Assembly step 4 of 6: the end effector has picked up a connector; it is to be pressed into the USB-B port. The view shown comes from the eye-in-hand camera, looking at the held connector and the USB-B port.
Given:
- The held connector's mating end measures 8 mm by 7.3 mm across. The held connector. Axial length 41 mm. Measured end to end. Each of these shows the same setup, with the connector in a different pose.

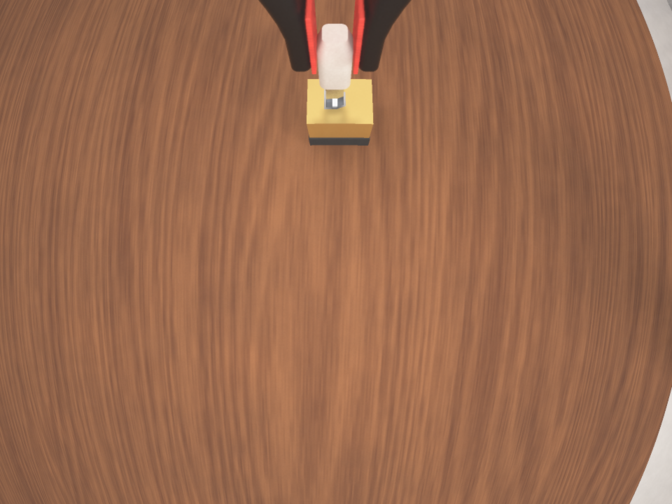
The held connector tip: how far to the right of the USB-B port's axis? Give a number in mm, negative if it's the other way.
0.0
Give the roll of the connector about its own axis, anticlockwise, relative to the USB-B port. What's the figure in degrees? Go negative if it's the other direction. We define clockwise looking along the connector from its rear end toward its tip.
0.0
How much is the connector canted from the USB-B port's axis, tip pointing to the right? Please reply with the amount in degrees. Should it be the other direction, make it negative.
0.0
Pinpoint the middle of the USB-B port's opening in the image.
[334, 99]

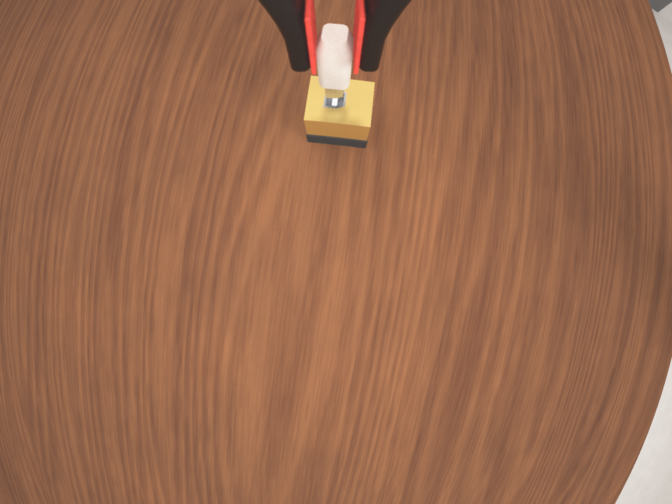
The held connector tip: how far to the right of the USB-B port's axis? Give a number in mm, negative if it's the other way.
0.0
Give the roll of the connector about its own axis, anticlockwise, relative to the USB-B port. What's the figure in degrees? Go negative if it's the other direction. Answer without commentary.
0.0
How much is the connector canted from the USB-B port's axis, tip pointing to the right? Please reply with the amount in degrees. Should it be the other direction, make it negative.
0.2
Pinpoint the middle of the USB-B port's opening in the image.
[335, 98]

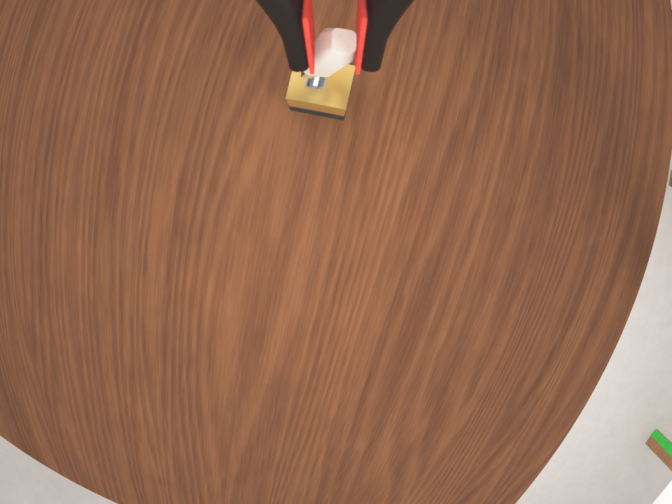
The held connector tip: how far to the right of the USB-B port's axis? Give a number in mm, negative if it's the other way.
-2.4
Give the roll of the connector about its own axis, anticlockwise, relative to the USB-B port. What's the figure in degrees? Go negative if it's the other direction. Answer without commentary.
9.6
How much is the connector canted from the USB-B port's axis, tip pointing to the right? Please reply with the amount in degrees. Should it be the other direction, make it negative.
-17.1
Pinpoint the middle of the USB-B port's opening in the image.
[316, 79]

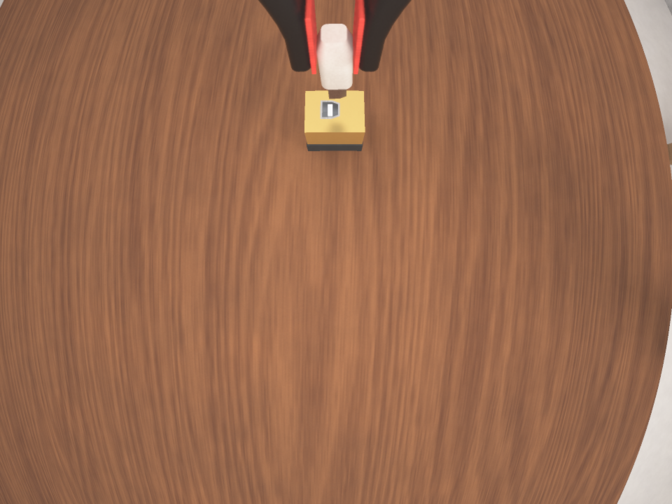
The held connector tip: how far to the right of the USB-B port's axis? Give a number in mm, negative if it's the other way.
3.5
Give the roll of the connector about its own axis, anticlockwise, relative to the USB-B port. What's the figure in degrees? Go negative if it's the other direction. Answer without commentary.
-0.1
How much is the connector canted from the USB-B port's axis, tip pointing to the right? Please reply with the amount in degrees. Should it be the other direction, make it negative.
2.2
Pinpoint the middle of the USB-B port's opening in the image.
[330, 109]

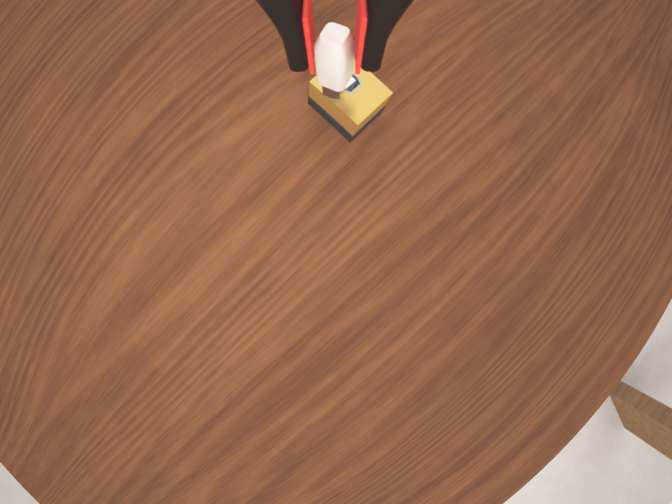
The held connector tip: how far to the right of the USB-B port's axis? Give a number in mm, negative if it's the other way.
-5.1
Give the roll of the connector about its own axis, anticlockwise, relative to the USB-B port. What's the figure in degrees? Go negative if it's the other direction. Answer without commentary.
18.2
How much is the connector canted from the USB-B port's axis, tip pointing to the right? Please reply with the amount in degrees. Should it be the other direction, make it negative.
5.0
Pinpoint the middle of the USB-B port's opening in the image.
[349, 82]

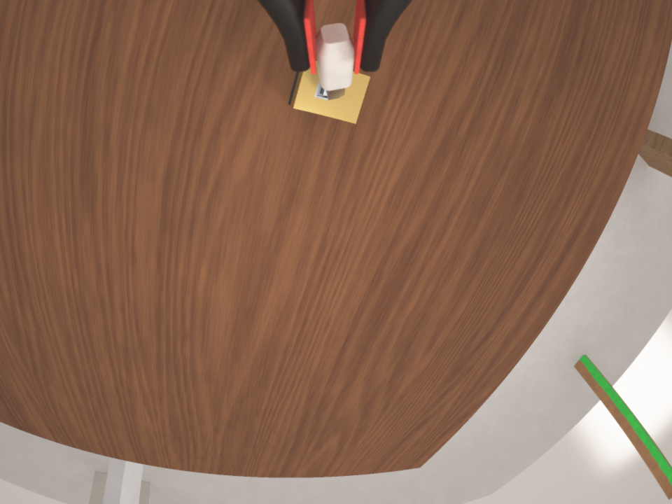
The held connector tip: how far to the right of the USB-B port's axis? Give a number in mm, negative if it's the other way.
2.2
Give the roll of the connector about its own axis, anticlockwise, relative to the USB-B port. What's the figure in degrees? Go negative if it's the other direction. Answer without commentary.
25.2
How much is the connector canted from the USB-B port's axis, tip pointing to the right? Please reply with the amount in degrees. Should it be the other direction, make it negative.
9.3
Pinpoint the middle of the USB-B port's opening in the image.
[327, 88]

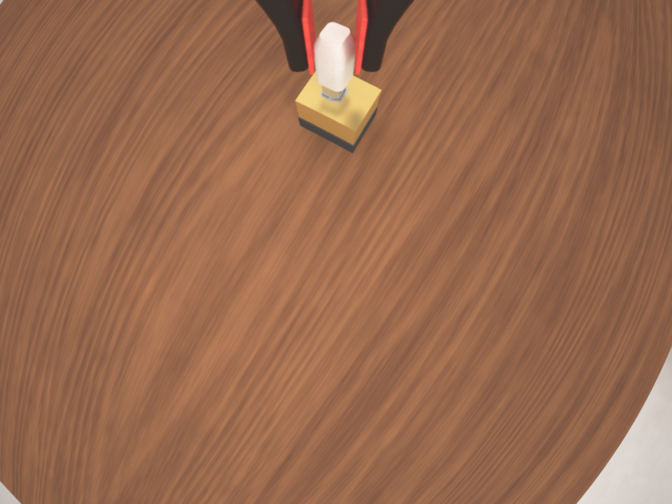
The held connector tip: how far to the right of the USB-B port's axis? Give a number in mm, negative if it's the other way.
0.0
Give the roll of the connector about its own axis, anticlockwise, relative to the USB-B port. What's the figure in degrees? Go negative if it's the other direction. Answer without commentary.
0.0
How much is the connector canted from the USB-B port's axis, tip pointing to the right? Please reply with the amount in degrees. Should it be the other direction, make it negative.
0.0
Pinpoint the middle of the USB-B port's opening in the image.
[334, 90]

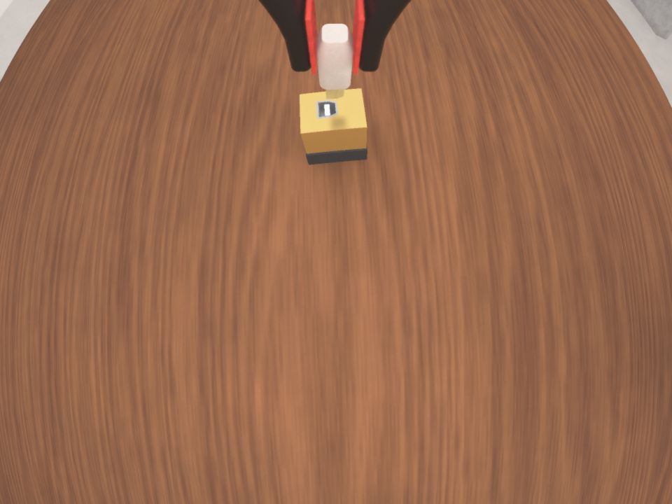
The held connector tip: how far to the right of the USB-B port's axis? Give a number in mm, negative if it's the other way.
4.4
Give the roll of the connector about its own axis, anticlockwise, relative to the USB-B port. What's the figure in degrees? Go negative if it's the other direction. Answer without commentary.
-3.7
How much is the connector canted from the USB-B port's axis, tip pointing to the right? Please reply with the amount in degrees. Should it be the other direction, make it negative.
-2.4
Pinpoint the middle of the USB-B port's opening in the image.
[326, 108]
